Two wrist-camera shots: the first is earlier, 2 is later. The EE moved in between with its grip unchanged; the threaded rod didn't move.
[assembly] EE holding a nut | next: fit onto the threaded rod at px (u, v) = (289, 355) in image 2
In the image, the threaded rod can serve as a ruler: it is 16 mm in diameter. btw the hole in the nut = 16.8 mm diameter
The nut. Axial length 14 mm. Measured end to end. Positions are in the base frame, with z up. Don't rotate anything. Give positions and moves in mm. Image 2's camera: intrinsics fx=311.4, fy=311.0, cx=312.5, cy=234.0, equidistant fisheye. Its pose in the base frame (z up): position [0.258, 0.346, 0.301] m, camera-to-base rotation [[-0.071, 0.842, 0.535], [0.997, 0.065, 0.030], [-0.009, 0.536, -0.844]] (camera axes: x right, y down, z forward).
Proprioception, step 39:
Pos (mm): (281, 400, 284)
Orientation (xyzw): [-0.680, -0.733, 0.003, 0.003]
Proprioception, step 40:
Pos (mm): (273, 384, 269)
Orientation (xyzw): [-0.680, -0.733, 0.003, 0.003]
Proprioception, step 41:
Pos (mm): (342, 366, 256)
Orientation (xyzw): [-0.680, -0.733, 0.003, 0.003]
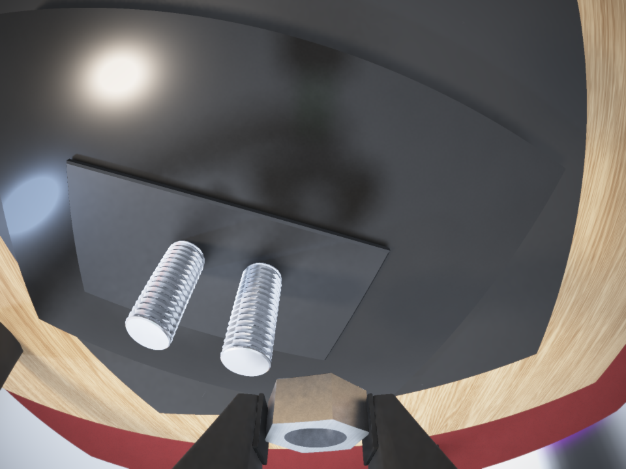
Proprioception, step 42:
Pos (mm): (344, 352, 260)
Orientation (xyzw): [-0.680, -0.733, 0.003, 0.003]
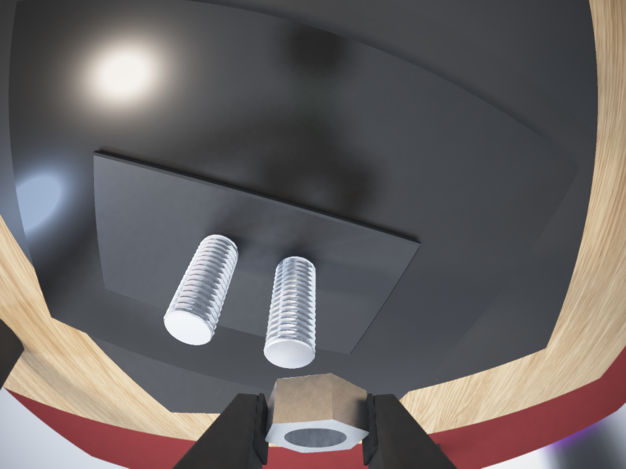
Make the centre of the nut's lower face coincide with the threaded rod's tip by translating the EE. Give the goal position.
(338, 344, 249)
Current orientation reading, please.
[-0.680, -0.733, 0.003, 0.003]
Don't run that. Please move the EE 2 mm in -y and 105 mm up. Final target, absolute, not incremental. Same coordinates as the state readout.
(344, 350, 365)
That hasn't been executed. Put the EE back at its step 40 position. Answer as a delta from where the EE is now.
(-71, 32, 9)
